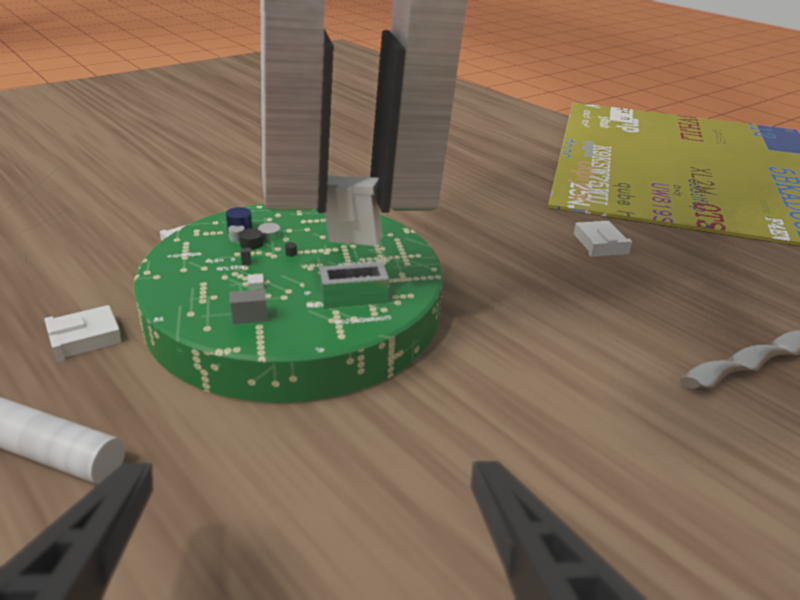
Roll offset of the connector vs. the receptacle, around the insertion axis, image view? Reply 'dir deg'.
cw 29
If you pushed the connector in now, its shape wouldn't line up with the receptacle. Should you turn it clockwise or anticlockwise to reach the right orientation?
Turn it anticlockwise.
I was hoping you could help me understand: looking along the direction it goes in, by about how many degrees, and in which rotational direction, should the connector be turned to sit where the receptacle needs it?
29° counterclockwise
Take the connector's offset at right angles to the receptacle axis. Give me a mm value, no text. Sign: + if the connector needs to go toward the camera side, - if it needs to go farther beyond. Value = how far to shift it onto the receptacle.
2.6
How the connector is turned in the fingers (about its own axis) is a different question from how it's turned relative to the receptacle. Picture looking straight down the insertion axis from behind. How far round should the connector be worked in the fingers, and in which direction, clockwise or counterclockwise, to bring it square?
29° counterclockwise
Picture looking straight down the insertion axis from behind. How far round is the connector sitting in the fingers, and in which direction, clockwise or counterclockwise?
29° clockwise
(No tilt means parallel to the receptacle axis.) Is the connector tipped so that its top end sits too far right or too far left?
left
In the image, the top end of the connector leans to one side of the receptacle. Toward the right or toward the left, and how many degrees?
Toward the left, 7°
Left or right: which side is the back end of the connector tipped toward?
Left
